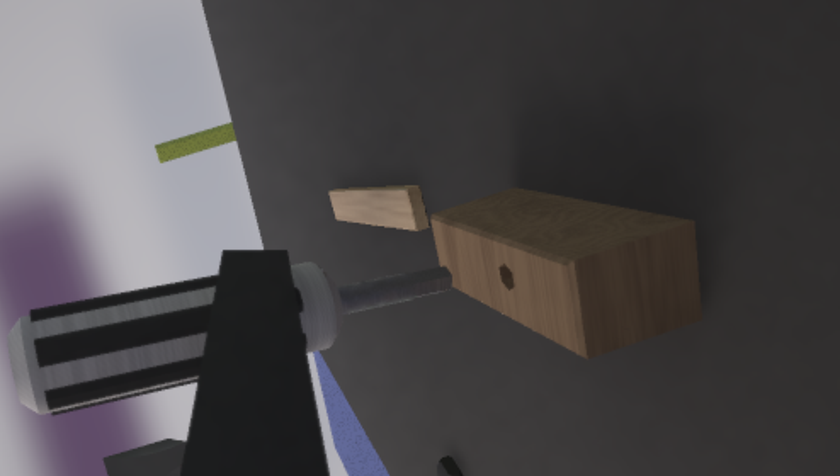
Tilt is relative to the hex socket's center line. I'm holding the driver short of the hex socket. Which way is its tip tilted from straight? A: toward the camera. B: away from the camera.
B
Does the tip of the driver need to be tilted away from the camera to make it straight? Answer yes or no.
no
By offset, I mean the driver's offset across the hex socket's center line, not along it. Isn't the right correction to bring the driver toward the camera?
No
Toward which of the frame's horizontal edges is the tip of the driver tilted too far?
Toward the bottom edge
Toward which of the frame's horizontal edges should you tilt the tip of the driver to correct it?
Toward the top edge
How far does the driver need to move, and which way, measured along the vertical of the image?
4.2 mm toward the bottom
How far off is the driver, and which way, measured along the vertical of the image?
4.2 mm toward the top
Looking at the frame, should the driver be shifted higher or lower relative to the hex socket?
Lower
